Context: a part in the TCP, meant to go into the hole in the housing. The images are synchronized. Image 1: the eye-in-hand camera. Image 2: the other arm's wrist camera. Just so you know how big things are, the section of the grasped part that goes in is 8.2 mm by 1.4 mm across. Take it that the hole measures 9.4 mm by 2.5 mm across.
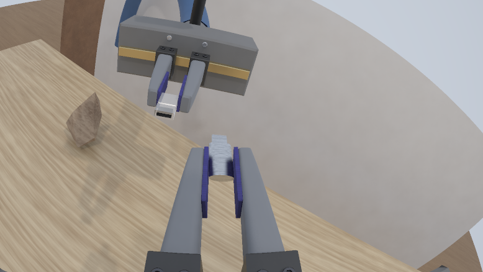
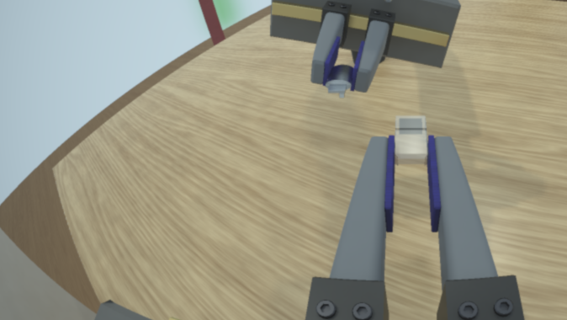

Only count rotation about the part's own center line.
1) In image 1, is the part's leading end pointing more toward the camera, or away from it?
away
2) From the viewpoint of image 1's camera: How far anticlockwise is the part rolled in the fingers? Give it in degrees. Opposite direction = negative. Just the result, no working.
-10
